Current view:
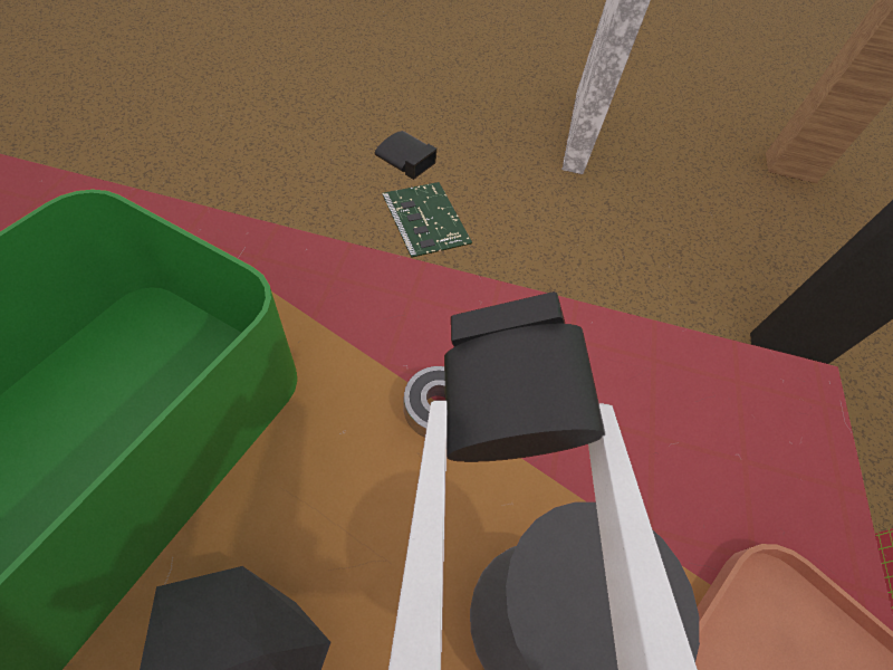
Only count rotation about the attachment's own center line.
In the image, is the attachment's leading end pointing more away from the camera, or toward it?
Away
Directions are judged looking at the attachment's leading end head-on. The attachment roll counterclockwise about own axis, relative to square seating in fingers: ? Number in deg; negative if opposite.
-19.0
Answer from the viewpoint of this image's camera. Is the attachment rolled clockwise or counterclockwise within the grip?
Counterclockwise
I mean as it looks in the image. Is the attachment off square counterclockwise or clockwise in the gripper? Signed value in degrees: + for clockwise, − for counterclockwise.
-19.0
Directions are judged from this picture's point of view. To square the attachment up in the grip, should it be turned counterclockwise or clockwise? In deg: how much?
19.0° clockwise
